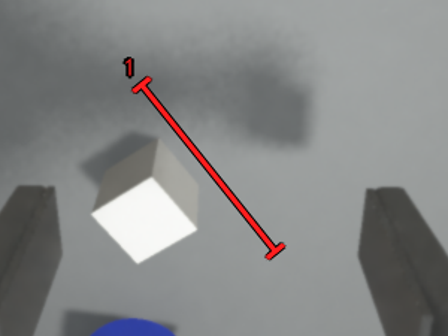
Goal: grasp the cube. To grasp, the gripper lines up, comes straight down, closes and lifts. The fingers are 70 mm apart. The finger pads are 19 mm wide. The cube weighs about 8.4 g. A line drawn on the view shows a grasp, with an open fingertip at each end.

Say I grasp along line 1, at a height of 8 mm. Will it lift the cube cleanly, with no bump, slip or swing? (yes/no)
no
